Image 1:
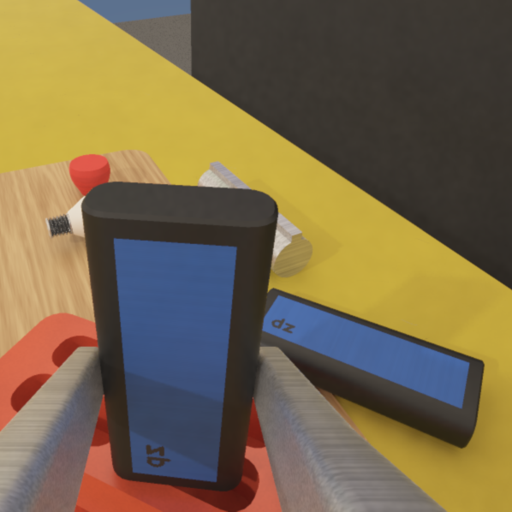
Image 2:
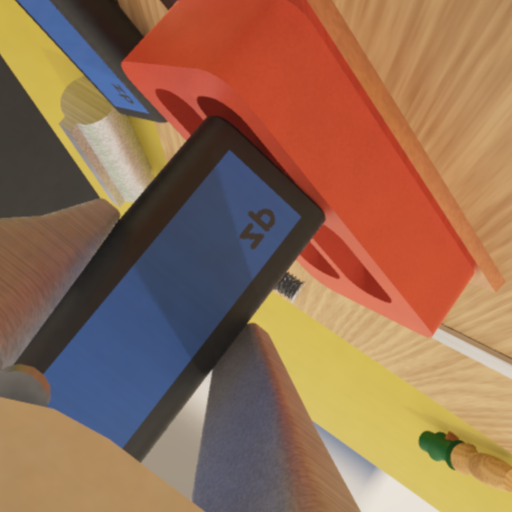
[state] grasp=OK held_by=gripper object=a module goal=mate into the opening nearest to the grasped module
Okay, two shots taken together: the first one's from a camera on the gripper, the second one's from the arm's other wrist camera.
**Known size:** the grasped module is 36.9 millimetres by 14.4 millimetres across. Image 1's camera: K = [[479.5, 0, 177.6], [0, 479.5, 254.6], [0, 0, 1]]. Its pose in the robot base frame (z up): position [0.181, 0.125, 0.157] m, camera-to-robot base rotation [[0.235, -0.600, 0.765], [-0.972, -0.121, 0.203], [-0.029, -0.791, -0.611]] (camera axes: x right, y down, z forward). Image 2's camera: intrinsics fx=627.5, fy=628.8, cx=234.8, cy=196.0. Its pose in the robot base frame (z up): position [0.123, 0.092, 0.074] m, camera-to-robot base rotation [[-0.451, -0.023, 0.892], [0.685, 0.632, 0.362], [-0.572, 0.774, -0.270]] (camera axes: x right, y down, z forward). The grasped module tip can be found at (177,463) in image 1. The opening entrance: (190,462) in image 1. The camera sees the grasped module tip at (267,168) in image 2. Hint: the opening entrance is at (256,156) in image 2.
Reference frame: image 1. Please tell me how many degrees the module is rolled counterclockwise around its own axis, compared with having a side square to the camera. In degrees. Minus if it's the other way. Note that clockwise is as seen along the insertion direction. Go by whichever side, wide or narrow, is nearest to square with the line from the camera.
-7
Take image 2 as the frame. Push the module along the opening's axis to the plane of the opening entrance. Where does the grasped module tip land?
(269,166)
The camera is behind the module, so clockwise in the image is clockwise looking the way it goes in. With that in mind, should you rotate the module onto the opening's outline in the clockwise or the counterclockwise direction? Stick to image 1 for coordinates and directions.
Rotate it in the clockwise direction.
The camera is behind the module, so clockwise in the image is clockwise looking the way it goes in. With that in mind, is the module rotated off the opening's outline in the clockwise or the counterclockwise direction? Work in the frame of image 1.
It's rotated off in the counterclockwise direction.
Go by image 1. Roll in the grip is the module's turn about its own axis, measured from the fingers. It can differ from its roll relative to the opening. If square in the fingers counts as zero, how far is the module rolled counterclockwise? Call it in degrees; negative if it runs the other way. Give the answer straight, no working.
-7
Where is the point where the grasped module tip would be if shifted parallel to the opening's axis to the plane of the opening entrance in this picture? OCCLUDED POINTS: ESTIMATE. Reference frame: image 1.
(177,464)
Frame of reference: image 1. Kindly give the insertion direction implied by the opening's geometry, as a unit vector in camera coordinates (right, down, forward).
[0.00, 0.83, 0.56]
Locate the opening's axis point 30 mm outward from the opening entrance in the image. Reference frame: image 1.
(192,393)
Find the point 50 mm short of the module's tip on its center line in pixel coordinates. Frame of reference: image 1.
(178,334)
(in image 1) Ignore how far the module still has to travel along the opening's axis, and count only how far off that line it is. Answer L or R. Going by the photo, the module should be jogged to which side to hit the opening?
R
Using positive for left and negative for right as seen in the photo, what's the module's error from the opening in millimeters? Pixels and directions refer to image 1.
+4 mm
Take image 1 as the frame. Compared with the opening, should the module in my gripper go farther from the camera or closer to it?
It should go farther from the camera.
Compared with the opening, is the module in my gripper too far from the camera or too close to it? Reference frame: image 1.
It's too close to the camera.
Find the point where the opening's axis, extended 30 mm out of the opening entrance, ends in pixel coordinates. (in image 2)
(175,256)
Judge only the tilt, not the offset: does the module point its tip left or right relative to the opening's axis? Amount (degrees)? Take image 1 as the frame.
0°
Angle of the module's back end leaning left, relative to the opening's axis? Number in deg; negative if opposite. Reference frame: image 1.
0
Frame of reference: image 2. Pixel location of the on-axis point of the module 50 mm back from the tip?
(127,341)
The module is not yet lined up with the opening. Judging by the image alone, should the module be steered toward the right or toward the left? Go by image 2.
Toward the left
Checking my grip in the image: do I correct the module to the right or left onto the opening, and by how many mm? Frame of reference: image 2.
Left, 4 mm
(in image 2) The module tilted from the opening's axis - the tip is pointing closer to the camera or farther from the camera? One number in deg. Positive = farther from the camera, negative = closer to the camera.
0
